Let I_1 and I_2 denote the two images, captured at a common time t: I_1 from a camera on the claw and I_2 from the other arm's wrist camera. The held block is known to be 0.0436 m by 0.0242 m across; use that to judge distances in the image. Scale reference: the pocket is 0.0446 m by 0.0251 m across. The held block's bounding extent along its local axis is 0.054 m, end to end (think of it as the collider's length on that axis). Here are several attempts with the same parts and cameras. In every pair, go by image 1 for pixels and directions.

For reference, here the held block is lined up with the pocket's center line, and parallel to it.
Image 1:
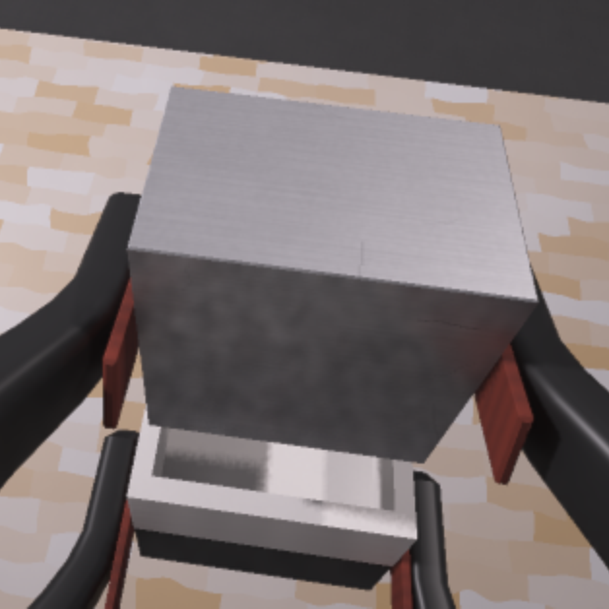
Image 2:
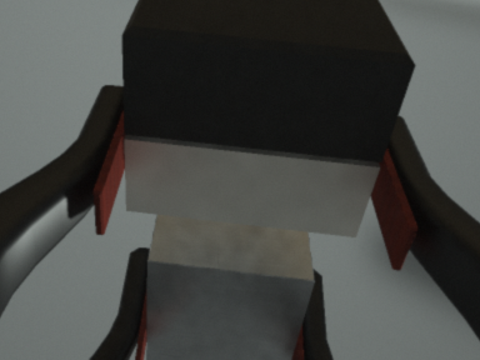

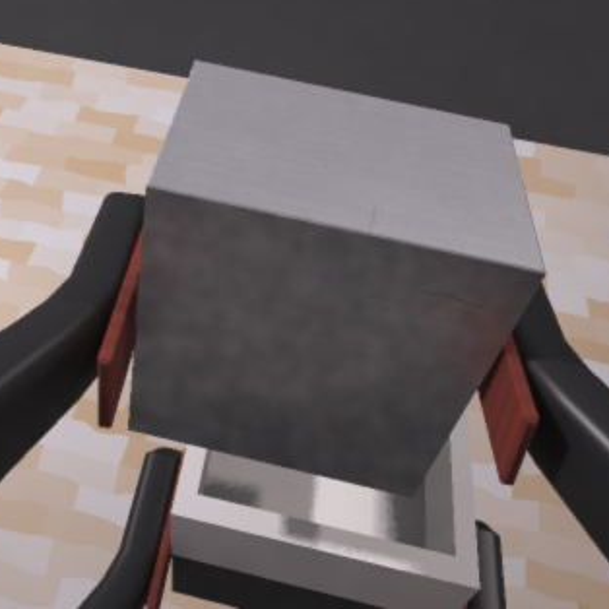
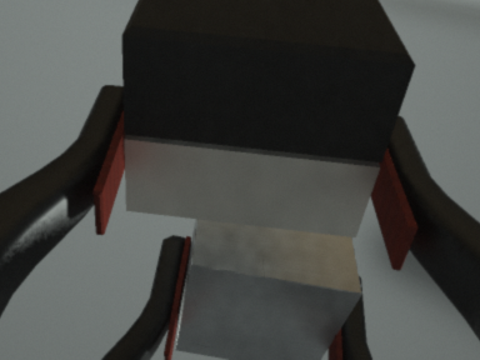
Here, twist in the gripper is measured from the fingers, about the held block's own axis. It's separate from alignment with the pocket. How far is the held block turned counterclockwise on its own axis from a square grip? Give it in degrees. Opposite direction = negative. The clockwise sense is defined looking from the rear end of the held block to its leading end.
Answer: -3
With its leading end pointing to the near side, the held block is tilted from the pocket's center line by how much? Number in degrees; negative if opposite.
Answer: 5
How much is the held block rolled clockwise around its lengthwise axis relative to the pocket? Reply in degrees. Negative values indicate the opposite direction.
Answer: -1

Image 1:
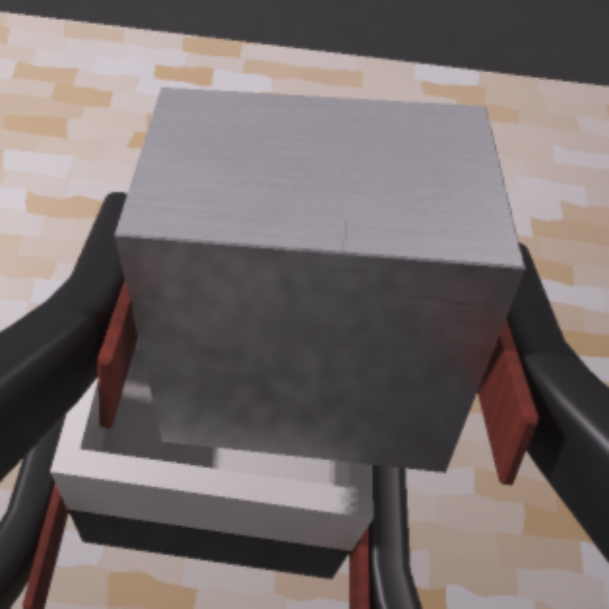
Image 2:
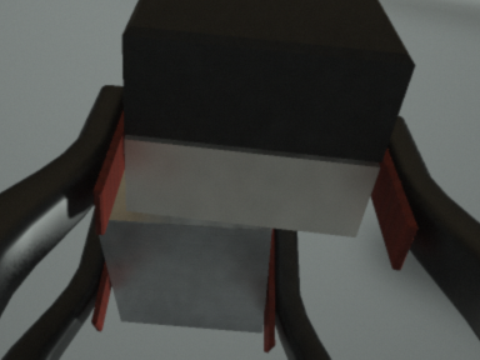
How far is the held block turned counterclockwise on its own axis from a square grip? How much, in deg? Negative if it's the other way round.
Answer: 0
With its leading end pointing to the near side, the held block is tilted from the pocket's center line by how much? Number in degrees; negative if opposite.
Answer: 4
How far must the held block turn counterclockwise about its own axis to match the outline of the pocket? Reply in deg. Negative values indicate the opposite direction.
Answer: 0

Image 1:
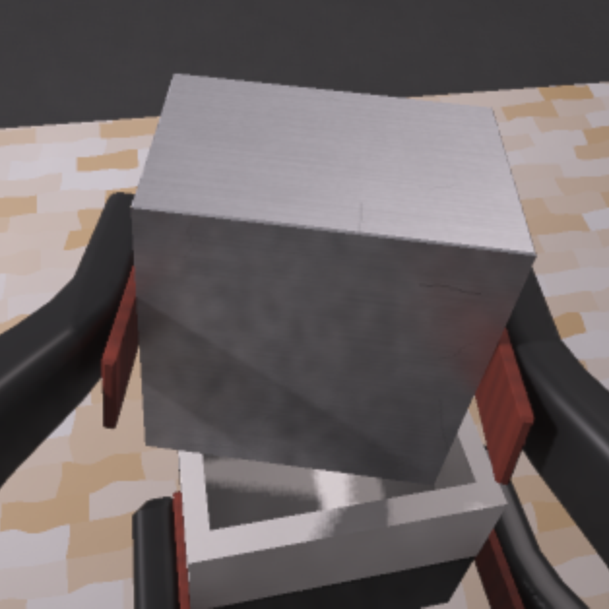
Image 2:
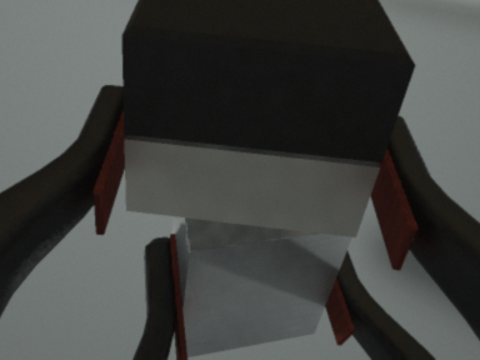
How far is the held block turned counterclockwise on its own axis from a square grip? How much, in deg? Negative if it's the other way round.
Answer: 0
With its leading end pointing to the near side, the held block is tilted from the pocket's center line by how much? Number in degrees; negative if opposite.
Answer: 1
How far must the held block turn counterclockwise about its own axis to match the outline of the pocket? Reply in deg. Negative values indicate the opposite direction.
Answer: 15

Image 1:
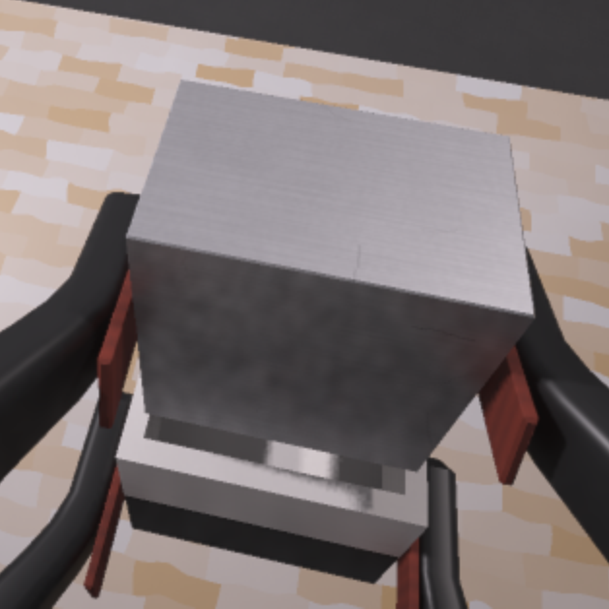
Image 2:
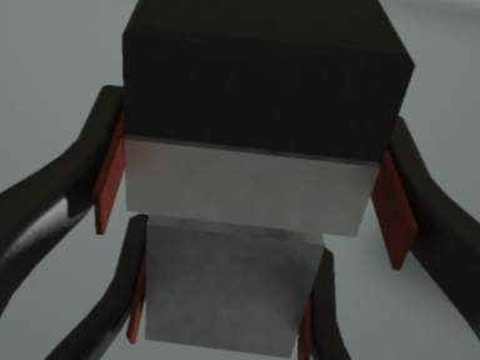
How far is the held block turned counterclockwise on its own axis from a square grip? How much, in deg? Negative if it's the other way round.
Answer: -4
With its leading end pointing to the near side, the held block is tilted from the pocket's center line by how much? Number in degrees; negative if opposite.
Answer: 0
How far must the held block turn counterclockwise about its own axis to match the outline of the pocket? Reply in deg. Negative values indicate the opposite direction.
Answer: 0

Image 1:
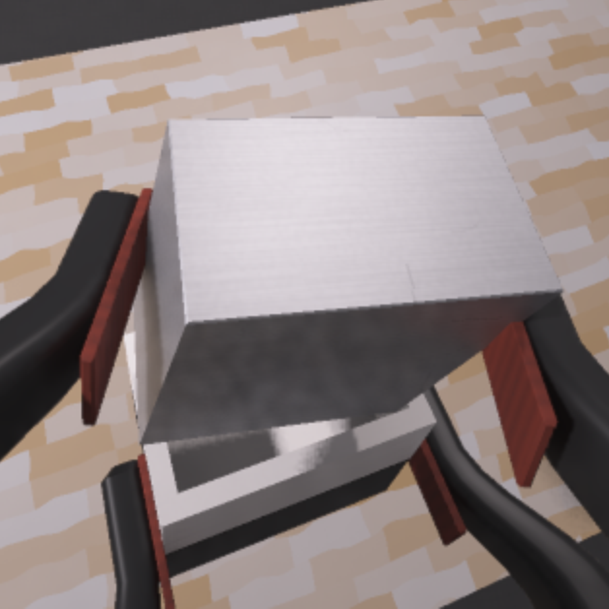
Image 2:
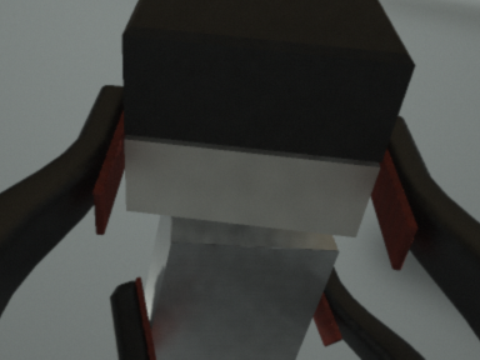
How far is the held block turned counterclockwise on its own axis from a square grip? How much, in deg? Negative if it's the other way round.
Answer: 16
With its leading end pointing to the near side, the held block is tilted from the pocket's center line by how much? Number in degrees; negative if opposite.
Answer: -2
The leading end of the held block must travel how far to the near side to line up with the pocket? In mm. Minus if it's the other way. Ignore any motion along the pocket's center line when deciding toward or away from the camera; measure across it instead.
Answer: -1.9
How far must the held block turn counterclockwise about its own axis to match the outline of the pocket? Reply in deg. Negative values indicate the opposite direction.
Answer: 9
